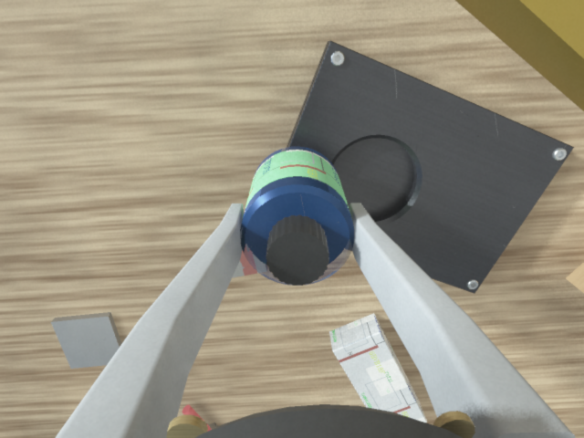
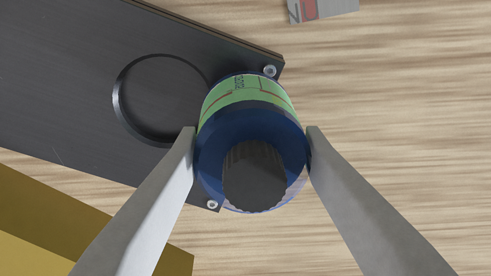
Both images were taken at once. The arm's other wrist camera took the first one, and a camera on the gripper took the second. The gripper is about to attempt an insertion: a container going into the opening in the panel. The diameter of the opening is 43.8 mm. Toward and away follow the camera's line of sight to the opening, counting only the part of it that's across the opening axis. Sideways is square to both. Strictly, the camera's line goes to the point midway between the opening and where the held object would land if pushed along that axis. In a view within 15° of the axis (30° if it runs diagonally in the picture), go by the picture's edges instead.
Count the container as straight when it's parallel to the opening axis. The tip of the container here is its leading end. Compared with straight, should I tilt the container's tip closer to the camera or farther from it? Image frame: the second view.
Closer to the camera.
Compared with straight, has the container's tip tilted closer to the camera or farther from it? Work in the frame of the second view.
Farther from the camera.
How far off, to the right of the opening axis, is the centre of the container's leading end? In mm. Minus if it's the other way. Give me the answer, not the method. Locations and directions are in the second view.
+38
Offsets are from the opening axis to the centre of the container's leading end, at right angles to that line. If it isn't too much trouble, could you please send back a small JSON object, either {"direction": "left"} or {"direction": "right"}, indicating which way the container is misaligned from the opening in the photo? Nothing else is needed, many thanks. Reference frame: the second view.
{"direction": "right"}
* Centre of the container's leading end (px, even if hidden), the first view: (296, 187)
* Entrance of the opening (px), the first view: (373, 183)
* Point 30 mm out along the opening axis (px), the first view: (388, 205)
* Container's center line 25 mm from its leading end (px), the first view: (296, 210)
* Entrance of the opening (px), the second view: (164, 103)
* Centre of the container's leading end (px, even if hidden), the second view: (246, 113)
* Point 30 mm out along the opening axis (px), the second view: (152, 131)
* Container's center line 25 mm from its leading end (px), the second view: (249, 135)
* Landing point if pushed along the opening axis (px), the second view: (246, 105)
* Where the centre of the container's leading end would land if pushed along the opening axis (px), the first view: (295, 181)
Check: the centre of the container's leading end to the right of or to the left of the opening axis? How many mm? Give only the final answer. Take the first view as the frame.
35 mm left
